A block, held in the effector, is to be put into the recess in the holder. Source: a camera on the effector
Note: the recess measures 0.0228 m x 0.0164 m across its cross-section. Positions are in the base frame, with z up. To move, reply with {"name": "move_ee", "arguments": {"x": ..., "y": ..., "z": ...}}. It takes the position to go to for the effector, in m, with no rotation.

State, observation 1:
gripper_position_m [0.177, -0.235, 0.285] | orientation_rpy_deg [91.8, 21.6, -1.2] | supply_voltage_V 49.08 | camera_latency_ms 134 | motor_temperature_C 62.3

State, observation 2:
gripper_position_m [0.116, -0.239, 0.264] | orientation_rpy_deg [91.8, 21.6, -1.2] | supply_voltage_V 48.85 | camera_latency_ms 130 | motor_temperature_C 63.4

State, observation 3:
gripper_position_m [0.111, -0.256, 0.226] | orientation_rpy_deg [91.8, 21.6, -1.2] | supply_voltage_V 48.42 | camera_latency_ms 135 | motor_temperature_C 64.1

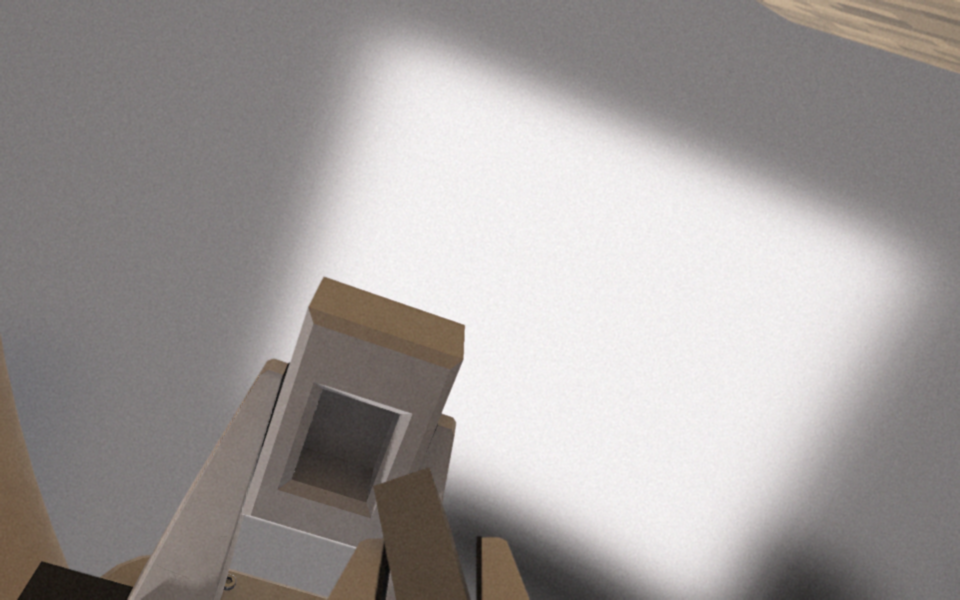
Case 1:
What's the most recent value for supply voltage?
48.42 V
